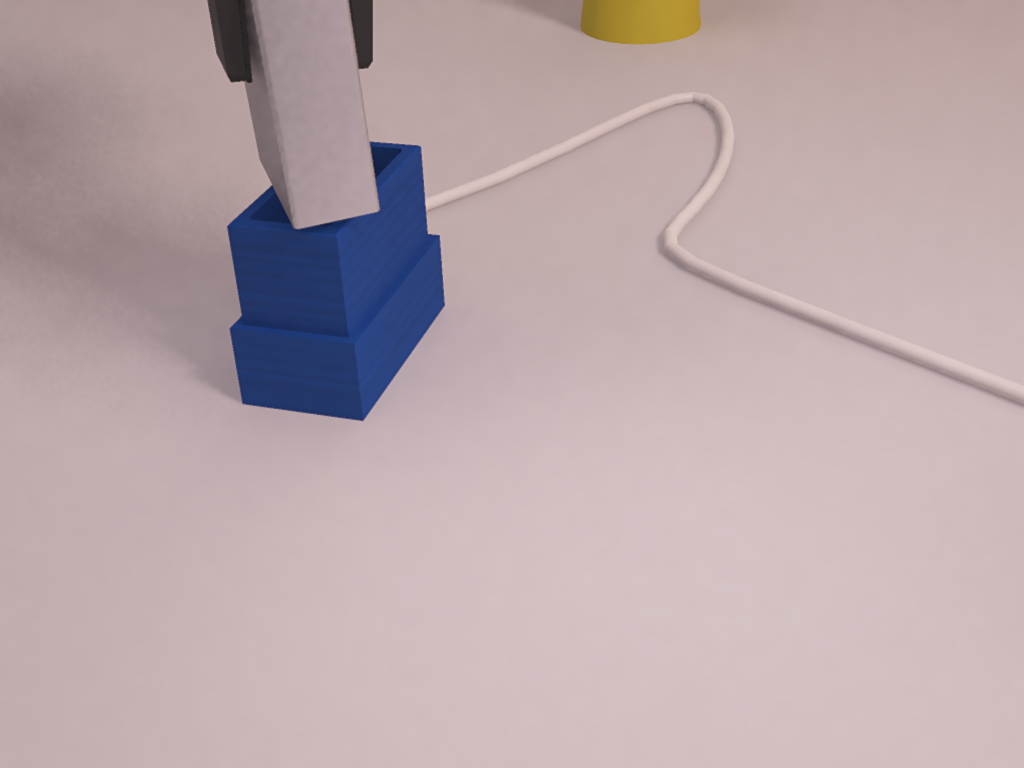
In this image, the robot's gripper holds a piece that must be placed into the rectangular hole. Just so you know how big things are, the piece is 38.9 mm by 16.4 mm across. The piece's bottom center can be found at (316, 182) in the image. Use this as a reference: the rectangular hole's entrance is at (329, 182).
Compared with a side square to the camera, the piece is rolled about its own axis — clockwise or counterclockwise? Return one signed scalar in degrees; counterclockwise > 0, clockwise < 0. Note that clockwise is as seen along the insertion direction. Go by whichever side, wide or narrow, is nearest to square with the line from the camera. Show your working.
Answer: Across its bottom, its midline runs from (275, 191) to (357, 174)
Square to the camera, that would run from (274, 189) to (357, 176)
So it's rolled about 8° counterclockwise
Answer: 8
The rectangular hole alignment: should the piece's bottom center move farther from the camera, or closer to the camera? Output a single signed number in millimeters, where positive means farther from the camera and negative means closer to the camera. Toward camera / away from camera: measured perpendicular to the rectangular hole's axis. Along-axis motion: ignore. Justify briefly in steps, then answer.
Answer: Bottom at (316, 182), rectangular hole at (329, 182)
Gap along the axis ≈ 2.3 mm
Pushed straight in, it lands at (317, 193)
Its miss has a component of 10.2 px closer to the camera
Scale that way ≈ 1.99 px/mm
Offset = 10.2 / 1.99 = 5.1 mm
Answer: 5.1
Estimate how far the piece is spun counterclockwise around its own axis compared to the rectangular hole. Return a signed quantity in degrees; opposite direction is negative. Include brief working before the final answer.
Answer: Across its bottom, its midline runs from (275, 191) to (357, 174)
Matched to the rectangular hole, that would run from (278, 181) to (354, 184)
So it's rolled about 36° counterclockwise
Answer: 36
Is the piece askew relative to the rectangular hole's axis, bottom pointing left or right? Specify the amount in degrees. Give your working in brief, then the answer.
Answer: Bottom at (316, 182)
30 mm back along its center line: (290, 32)
If it were straight, that would be at (297, 31)
The difference has a component of 7.7 px left
At about 5.48 px/mm, that's 7.7 / 5.48 = 1.4 mm
Its upper end leans asin(1.4 / 30) = 3° that way, so its bottom points right
Answer: 3° right
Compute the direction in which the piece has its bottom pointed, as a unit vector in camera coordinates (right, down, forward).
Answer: [0.08, 0.84, 0.53]
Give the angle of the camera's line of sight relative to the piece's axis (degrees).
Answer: 68
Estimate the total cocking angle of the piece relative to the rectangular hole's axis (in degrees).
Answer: 3
